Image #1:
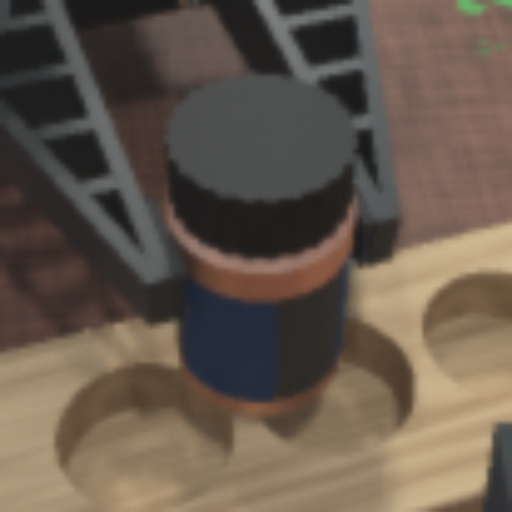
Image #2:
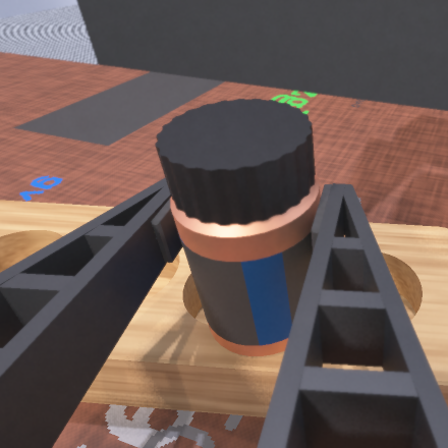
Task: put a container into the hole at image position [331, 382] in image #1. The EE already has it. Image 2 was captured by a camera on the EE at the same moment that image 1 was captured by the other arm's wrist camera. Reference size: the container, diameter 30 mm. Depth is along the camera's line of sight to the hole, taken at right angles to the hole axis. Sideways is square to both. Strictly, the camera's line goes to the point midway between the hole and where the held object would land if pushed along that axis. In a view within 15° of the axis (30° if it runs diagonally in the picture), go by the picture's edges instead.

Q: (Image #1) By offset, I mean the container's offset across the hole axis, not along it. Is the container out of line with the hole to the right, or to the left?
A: left

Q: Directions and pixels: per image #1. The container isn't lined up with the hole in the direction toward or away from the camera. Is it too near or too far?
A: Too far

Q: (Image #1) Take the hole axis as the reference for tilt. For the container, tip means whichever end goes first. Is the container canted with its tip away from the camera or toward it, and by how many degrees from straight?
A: Tip toward the camera, 1.9°

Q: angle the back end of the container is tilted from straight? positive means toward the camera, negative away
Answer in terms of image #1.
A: -1.9°

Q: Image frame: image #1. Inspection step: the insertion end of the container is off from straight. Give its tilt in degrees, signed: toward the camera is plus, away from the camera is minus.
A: 1.9°
